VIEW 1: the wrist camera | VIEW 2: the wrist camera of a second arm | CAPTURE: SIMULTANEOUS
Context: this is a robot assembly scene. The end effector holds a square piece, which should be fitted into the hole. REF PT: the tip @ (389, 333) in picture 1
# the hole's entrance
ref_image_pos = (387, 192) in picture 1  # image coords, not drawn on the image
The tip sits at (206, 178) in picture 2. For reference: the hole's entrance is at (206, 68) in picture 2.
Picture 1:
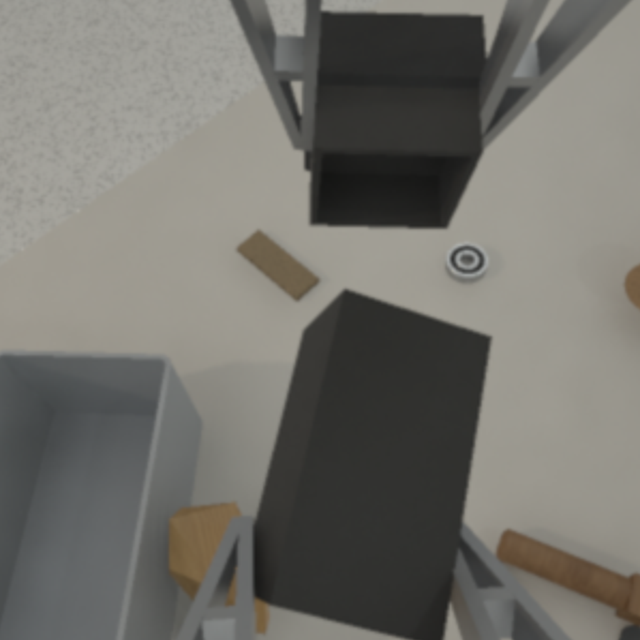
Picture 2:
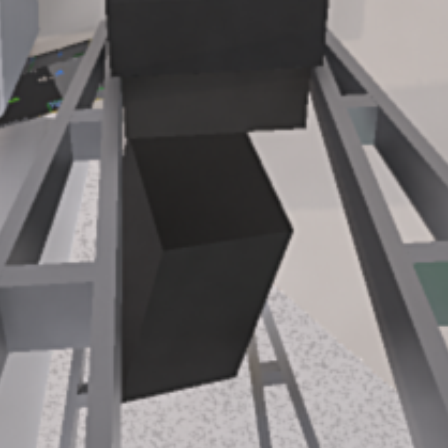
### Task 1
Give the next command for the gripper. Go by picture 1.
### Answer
Tilt the square piece's tail end 12° right, pivoting on its tip. Roll it 14° counterclockwise, as seen from its tail end. Then guide it straight in.
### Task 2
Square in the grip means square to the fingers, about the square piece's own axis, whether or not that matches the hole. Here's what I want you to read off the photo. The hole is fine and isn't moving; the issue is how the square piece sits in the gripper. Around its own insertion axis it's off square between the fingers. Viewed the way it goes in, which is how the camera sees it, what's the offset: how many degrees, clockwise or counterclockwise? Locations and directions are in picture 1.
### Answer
14 degrees clockwise
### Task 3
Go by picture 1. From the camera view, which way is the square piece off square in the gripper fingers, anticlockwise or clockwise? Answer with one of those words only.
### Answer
clockwise
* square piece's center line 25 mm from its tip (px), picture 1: (363, 461)
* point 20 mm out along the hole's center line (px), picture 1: (388, 283)
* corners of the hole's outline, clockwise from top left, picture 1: (322, 152), (472, 156), (441, 226), (316, 222)
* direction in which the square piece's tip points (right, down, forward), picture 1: [0.24, -0.92, 0.32]
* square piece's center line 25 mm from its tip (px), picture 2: (183, 255)
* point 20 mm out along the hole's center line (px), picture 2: (206, 143)
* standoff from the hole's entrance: 30.3 mm
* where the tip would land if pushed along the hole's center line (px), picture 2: (206, 68)
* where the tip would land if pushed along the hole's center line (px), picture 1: (387, 192)
